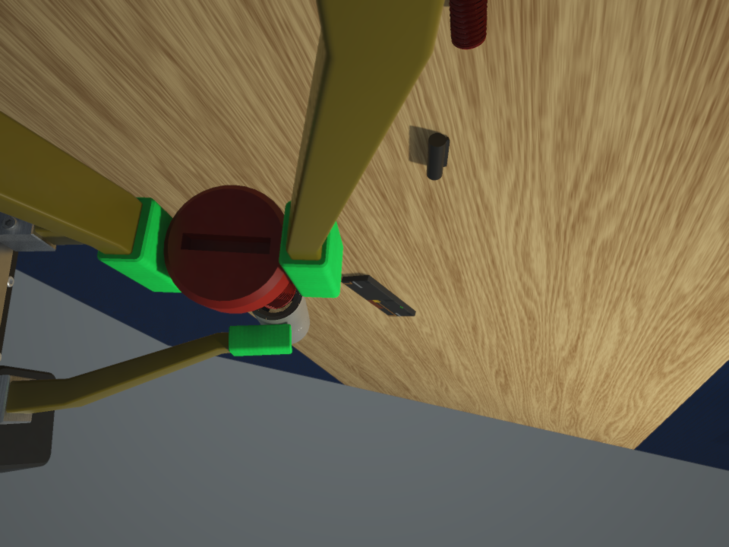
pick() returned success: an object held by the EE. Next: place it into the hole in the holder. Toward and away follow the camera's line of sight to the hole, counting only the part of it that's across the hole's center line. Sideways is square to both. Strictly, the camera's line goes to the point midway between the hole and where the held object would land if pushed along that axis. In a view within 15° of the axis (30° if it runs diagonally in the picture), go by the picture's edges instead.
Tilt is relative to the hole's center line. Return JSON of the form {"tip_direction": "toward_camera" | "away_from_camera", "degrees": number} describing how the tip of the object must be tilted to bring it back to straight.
{"tip_direction": "toward_camera", "degrees": 4}
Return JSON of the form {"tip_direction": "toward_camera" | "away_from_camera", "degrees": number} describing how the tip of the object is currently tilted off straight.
{"tip_direction": "away_from_camera", "degrees": 4}
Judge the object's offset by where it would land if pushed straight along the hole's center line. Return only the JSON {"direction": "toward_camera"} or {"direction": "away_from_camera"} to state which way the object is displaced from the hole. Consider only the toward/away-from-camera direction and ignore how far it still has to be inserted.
{"direction": "toward_camera"}
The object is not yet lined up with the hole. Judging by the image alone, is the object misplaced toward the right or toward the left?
Toward the right
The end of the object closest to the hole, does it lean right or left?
It leans right.
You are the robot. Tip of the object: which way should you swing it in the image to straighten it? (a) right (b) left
b
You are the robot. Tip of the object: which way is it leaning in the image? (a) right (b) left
a
